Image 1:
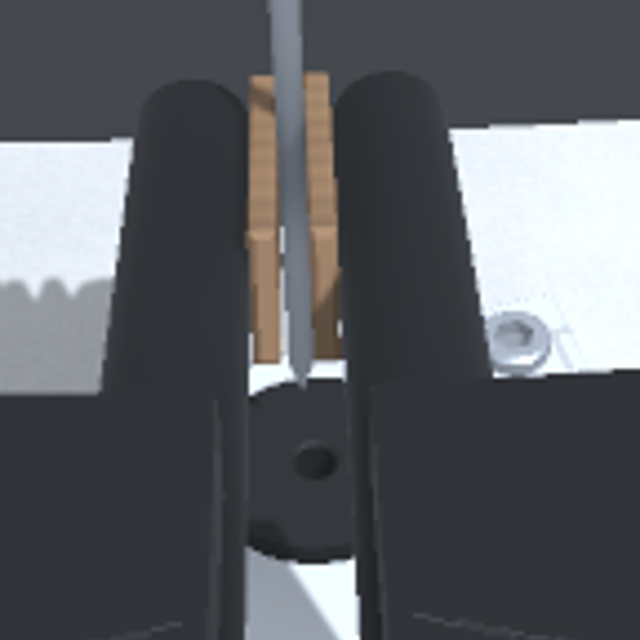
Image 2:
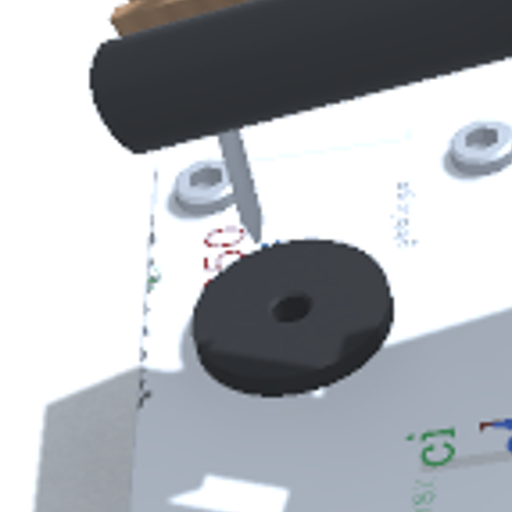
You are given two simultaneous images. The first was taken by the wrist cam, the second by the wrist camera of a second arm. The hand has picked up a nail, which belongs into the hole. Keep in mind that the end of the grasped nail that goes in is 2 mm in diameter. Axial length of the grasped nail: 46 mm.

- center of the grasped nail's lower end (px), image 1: [302, 386]
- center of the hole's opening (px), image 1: [315, 459]
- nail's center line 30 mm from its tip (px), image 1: [289, 108]
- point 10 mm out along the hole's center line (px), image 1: [312, 381]
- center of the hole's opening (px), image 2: [290, 306]
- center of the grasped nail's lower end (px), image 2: [258, 244]
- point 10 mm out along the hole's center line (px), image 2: [268, 222]
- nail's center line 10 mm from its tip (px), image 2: [235, 157]
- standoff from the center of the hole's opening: 0.008 m
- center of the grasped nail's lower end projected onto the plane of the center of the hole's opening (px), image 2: [276, 313]
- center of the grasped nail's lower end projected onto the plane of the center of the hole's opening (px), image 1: [305, 450]
